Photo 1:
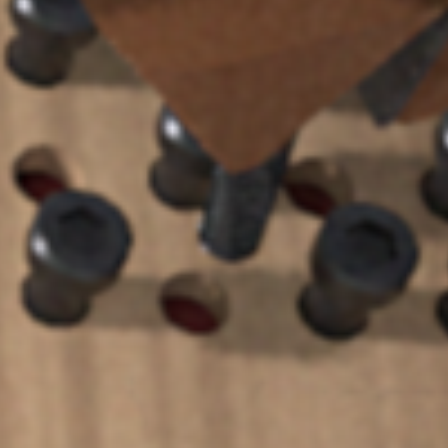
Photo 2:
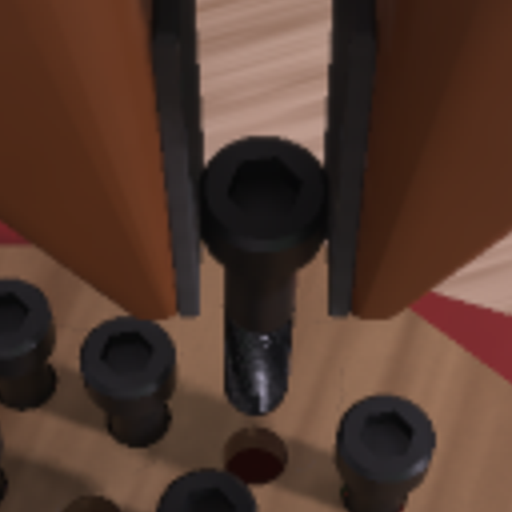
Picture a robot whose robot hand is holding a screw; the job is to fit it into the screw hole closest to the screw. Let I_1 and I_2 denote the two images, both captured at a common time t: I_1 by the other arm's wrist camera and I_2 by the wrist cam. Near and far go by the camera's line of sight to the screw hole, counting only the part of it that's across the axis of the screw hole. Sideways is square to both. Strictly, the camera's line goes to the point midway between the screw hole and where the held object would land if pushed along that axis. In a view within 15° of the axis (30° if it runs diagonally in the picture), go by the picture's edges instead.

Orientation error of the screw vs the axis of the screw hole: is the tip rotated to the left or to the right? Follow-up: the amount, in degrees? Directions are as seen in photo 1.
Right, 5 degrees
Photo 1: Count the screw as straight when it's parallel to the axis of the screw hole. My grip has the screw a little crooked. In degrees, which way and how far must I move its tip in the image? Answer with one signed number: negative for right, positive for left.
5°
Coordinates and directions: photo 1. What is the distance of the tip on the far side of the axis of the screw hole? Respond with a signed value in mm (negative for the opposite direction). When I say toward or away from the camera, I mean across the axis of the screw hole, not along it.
-0.2
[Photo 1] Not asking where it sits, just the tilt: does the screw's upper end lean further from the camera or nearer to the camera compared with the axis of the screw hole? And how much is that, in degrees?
Further, 3 degrees
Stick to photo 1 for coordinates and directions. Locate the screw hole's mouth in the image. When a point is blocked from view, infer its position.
(194, 303)
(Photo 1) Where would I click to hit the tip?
(228, 237)
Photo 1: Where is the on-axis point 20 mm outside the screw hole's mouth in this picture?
(244, 202)
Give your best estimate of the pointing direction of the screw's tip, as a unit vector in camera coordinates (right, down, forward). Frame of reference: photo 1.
[0.03, 0.60, 0.80]
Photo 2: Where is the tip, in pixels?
(255, 388)
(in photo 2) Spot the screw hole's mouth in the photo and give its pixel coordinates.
(254, 456)
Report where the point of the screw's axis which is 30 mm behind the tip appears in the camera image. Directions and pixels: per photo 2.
(263, 218)
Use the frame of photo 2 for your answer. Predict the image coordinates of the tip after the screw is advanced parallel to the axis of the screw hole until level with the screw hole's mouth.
(255, 453)
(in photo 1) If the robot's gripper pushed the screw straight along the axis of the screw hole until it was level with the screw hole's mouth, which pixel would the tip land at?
(195, 306)
